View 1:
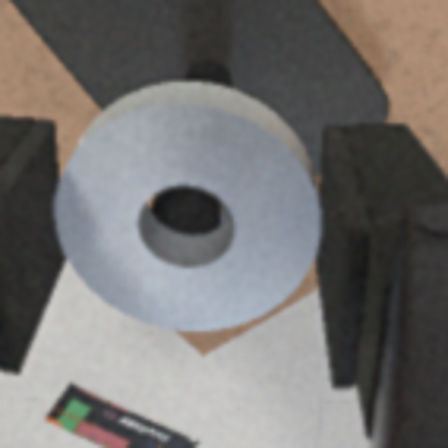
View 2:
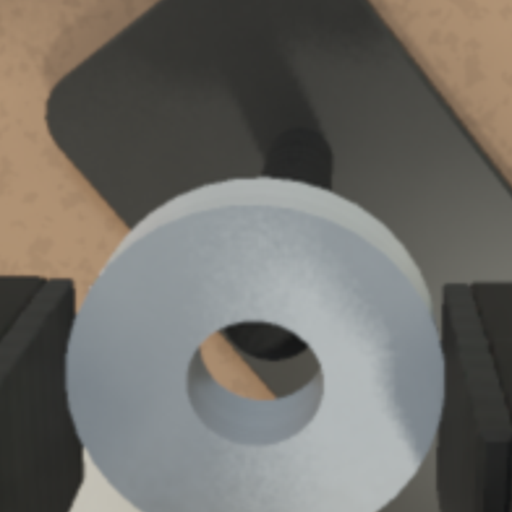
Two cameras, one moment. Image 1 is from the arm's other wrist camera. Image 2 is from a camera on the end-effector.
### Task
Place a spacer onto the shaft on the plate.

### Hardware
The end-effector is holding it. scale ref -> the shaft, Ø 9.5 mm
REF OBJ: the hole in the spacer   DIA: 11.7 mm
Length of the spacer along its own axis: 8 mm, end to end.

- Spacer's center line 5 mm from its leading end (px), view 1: x=188, y=216
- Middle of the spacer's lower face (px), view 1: x=191, y=197
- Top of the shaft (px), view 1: x=185, y=216
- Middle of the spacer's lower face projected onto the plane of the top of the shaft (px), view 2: x=263, y=342
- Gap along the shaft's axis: 0 mm
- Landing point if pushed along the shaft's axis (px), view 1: x=191, y=197
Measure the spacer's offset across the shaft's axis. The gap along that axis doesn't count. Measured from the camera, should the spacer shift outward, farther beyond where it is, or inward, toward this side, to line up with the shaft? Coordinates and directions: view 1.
Outward
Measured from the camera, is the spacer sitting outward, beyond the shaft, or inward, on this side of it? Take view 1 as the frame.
Inward
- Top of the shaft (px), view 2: x=272, y=313
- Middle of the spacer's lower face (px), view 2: x=263, y=343
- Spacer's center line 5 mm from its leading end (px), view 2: x=258, y=369
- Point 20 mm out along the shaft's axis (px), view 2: x=250, y=431
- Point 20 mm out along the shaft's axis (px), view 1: x=169, y=307
